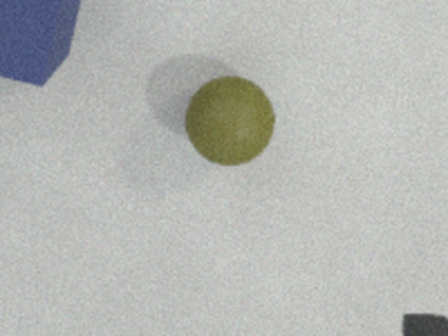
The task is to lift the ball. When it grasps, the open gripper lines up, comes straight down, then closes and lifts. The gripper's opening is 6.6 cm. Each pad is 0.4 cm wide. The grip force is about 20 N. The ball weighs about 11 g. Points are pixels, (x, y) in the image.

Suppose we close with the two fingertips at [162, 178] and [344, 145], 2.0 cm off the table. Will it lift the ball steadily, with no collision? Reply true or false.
false
